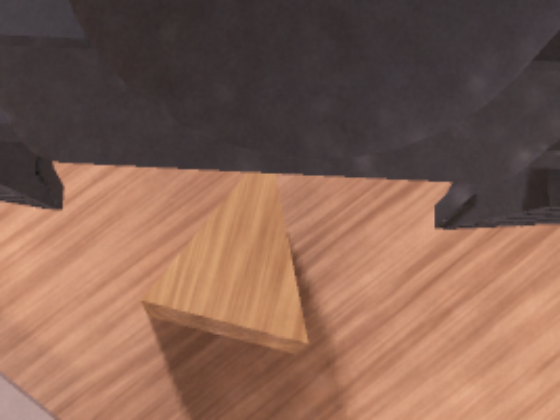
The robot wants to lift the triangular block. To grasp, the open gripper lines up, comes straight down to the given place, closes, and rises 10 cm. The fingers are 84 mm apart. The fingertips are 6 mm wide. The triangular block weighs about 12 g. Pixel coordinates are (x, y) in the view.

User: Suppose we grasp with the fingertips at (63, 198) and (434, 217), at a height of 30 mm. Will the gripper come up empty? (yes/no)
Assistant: yes
